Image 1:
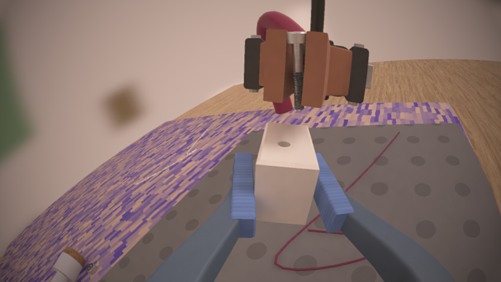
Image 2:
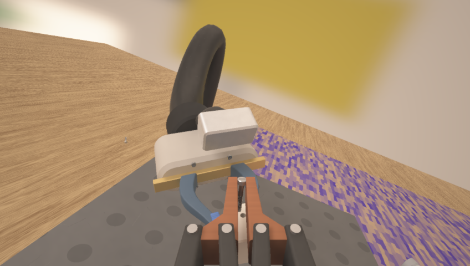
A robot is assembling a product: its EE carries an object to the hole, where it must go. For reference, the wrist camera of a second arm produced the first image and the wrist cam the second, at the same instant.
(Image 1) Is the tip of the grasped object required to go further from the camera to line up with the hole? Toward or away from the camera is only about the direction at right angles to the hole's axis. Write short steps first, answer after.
Image 1: tip at (299, 108), hole at (283, 144)
Image 2: tip at (238, 210), hole at (242, 215)
Let g be the gap along the axis, d the offset away from image 1's camera, and s the offset to the right in image 1
s ≈ 3.4 mm
In image 1 it looks 10.6 mm out along the axis: 0.9 g + 0.43 d - 0.01 s = 10.6
In image 2 it looks 2.7 mm out along the axis: 0.67 g - 0.73 d - 0.12 s = 2.7
Solving: g = 9.6 mm, d = 4.6 mm
So: no

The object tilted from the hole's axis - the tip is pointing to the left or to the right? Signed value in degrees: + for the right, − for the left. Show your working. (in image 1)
Tip at (299, 108)
20 mm back along its center line: (296, 38)
If it were straight, that would be at (304, 39)
The difference has a component of 8.0 px to the left
At about 3.79 px/mm, that's 8.0 / 3.79 = 2.1 mm
Its back end leans asin(2.1 / 20) = 6° that way, so its tip points to the right
So: 6

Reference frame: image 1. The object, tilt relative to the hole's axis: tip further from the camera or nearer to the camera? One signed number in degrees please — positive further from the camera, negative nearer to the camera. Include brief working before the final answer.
If it were straight, the object would be seen about 75° from end-on
It's seen about 66° from end-on
Its back end leans 75 - 66 = 9° nearer to the camera, so its tip points further from the camera
So: 9
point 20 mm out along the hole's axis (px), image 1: (289, 73)
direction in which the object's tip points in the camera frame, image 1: [0.12, 0.83, 0.54]
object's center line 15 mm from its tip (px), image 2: (241, 189)
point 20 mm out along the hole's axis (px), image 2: (243, 191)
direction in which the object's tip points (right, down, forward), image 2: [-0.09, 0.95, 0.31]
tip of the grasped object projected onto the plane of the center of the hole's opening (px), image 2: (238, 221)
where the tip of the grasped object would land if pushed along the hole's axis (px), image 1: (295, 138)
